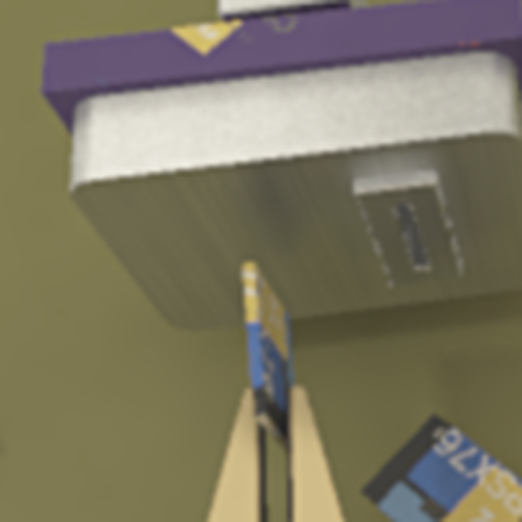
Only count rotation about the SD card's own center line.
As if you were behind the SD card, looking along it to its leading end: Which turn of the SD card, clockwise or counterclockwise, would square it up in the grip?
Clockwise
